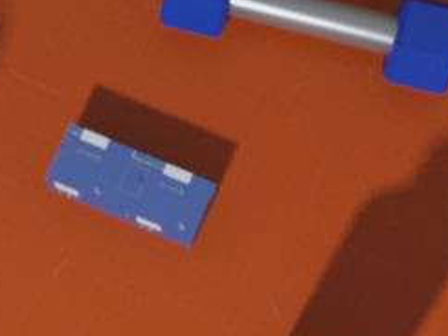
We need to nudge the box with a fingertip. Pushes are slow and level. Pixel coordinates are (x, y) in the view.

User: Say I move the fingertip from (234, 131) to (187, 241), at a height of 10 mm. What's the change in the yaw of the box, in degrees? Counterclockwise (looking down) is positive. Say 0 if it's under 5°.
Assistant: -40

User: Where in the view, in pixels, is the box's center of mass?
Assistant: (131, 186)

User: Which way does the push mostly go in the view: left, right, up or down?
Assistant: down
